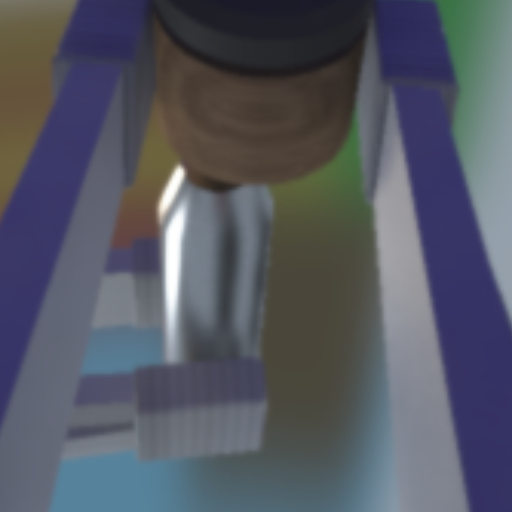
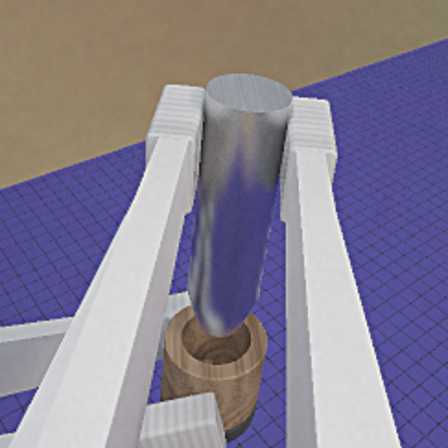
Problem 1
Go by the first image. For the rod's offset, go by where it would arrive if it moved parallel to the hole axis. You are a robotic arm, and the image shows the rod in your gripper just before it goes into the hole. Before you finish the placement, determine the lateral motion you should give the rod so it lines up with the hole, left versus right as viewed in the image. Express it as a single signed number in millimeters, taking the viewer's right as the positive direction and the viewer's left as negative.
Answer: +4.6 mm
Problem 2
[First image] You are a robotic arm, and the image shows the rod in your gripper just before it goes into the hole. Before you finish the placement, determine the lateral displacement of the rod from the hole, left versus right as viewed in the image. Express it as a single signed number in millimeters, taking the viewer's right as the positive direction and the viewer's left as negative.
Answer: -4.6 mm
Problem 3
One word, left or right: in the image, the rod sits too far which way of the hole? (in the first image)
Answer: left
